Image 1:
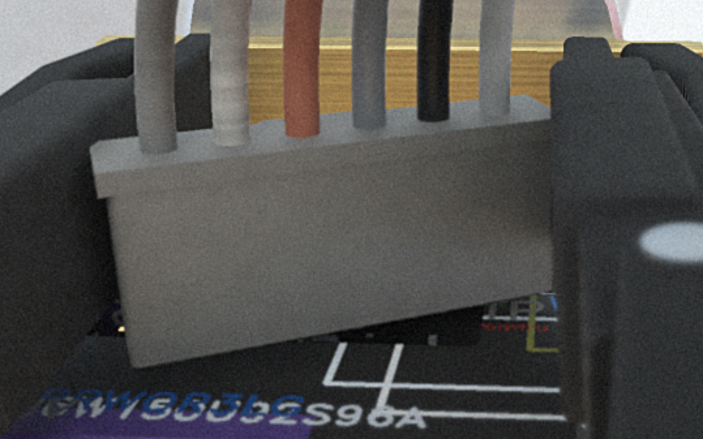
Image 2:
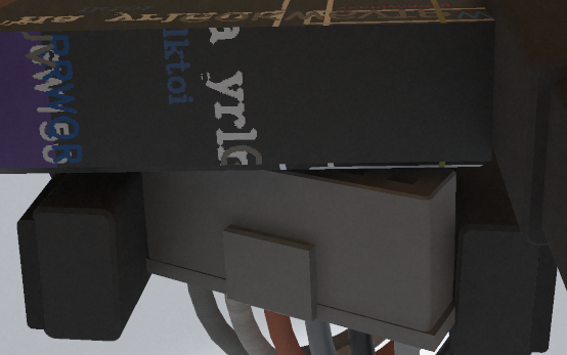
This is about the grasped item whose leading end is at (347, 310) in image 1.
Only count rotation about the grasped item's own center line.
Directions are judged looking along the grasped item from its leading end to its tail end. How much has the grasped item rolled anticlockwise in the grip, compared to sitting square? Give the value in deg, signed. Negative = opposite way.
-25
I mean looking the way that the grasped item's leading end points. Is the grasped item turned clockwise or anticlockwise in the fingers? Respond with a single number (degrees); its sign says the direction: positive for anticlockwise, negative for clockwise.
+25
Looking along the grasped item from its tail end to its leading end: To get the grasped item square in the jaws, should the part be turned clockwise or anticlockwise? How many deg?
25° clockwise
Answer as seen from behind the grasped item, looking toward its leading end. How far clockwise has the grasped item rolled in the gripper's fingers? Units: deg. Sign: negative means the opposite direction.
-25
